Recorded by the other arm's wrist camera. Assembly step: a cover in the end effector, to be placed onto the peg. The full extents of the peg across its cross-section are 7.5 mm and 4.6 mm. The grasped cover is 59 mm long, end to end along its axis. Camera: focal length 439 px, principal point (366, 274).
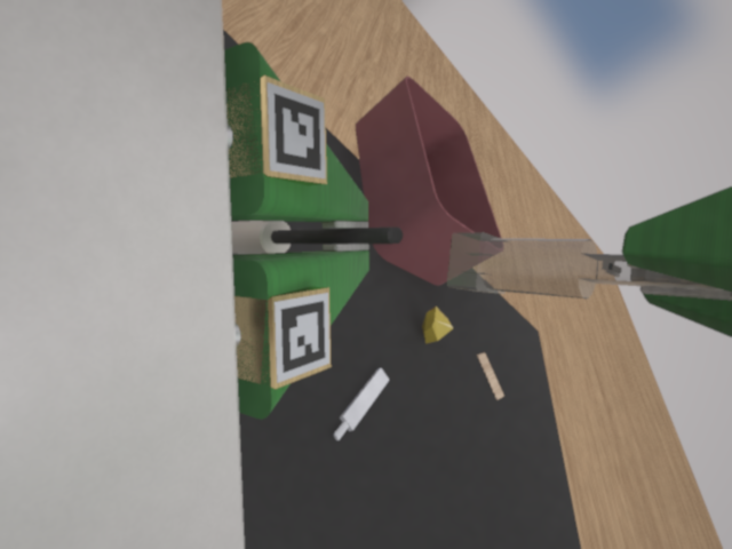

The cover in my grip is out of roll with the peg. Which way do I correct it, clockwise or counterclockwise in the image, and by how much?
Counterclockwise, by 9.8°.
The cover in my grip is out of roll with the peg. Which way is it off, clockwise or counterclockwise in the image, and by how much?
Clockwise, by 9.8°.
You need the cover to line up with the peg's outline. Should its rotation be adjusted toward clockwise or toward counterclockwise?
It should be adjusted toward counterclockwise.
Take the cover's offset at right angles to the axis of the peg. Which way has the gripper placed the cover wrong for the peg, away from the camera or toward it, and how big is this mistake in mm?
Away from the camera, 9.7 mm.
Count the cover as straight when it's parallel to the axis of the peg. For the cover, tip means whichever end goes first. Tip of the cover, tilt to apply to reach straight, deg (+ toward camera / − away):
5.7°
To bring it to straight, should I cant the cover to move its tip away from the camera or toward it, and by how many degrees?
Tip toward the camera, 5.7°
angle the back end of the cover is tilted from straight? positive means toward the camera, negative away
+5.7°
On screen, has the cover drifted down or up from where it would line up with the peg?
Down
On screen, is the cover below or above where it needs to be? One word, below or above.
below
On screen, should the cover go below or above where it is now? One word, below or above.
above
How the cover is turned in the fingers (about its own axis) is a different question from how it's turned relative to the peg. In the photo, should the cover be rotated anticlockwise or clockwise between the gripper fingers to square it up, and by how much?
It should be rotated 15.7° clockwise between the fingers.
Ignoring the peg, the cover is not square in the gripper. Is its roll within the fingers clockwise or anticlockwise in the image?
Anticlockwise
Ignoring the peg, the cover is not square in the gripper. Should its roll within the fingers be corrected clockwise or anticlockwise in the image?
Clockwise
